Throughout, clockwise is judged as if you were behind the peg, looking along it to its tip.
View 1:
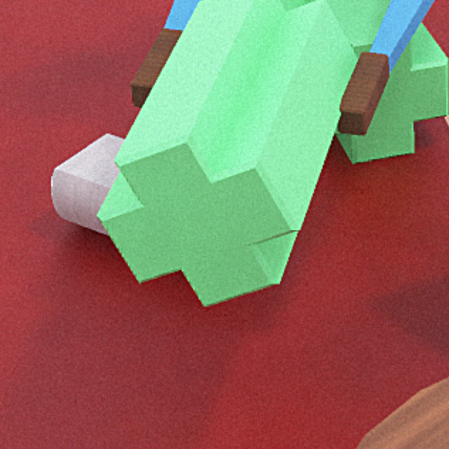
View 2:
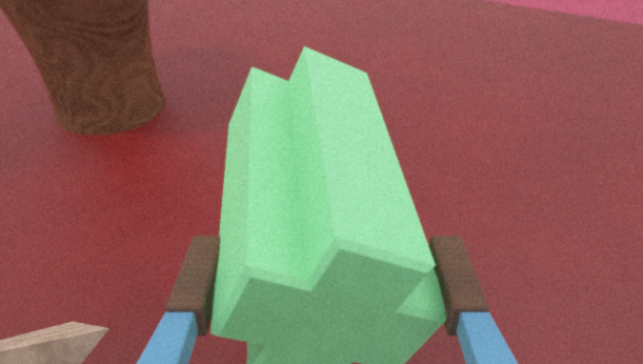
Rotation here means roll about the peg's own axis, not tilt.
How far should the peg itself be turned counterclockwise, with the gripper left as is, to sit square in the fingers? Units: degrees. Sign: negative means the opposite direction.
26

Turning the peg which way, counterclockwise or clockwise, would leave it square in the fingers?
counterclockwise
